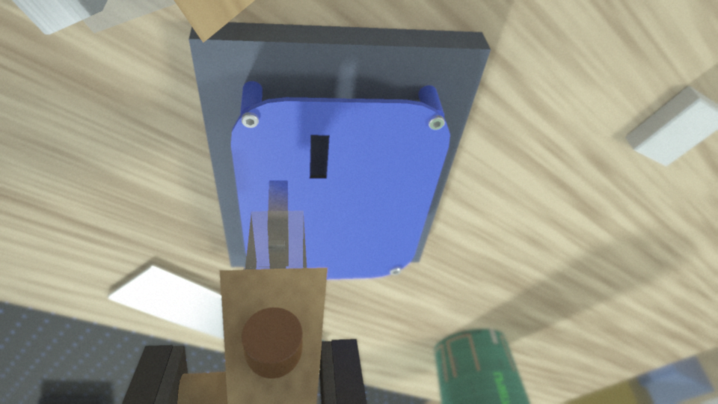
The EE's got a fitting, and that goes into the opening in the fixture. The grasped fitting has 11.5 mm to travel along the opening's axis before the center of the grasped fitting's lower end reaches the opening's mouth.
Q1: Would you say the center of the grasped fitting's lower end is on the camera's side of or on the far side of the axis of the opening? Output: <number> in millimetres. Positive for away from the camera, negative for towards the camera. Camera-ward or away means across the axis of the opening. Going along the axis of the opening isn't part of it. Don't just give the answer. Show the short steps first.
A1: Leading end at [279, 200], opening at [319, 157]
Gap along the axis ≈ 11.5 mm
Pushed straight in, it lands at [279, 169]
Its miss has a component of 10.7 px away from the camera
Scale that way ≈ 2.62 px/mm
Offset = 10.7 / 2.62 = 4.1 mm
=> 4.1
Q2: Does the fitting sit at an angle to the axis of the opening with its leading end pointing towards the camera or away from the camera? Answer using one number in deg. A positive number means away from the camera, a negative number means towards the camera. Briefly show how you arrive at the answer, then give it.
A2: Leading end at [279, 200]
30 mm back along its center line: [277, 304]
If it were straight, that would be at [277, 304]
The difference has a component of 0.0 px away from the camera
At about 2.27 px/mm, that's 0.0 / 2.27 = 0.0 mm
Its rear end leans asin(0.0 / 30) = 0° that way
=> 0
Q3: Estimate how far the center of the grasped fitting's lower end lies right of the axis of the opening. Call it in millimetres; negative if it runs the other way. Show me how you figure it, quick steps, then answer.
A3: Leading end at [279, 200], opening at [319, 157]
Gap along the axis ≈ 11.5 mm
Pushed straight in, it lands at [279, 169]
Its miss has a component of 39.5 px left
Scale that way ≈ 3.7 px/mm
Offset = 39.5 / 3.7 = 10.7 mm
=> -10.7
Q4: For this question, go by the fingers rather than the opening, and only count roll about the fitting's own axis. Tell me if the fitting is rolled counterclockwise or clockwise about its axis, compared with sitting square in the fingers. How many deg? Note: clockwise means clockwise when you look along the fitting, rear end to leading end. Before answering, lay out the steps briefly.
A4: Across its leading end, its midline runs from [270, 200] to [287, 200]
Square in the fingers, that would run from [270, 200] to [287, 200]
So it's rolled about 0°
=> 0°
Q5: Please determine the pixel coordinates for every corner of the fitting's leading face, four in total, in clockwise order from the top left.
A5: [269, 180], [287, 180], [288, 218], [271, 219]
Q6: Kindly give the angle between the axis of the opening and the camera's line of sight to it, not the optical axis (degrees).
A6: 44°
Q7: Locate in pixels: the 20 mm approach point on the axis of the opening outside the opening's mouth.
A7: [322, 215]
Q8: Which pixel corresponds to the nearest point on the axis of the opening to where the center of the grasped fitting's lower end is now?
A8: [320, 189]
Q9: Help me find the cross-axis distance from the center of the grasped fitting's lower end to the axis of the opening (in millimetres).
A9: 11.4 mm
